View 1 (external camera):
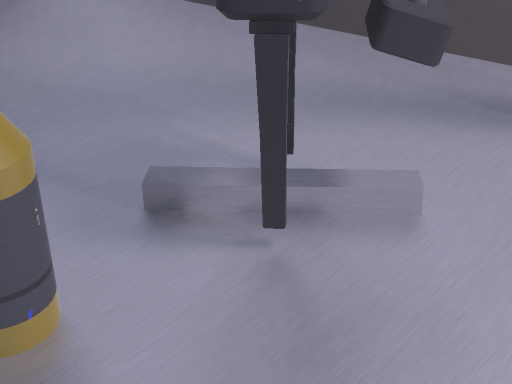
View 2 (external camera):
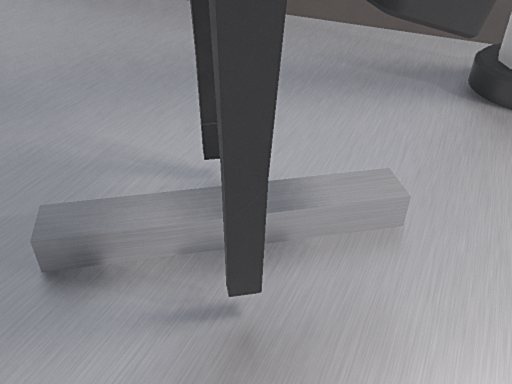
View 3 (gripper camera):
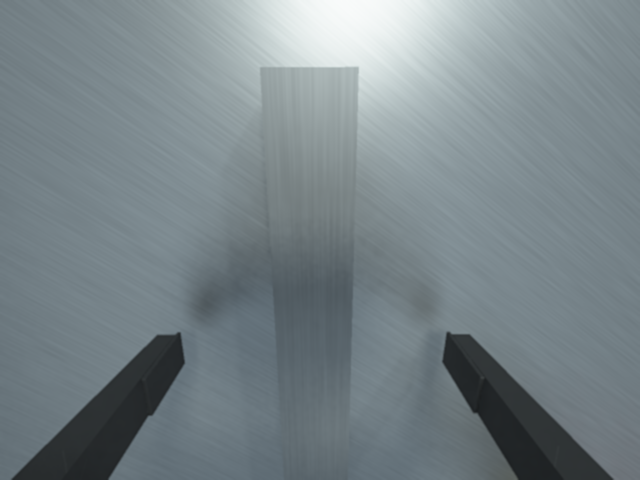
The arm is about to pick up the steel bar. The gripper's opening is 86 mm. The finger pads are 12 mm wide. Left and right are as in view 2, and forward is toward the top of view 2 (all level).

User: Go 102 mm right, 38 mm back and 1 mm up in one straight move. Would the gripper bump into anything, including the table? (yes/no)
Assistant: yes
